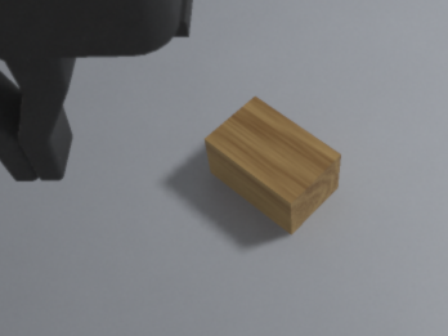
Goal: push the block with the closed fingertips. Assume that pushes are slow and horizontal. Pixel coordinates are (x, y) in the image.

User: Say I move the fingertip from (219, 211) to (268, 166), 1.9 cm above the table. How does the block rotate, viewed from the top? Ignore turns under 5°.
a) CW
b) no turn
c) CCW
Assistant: b
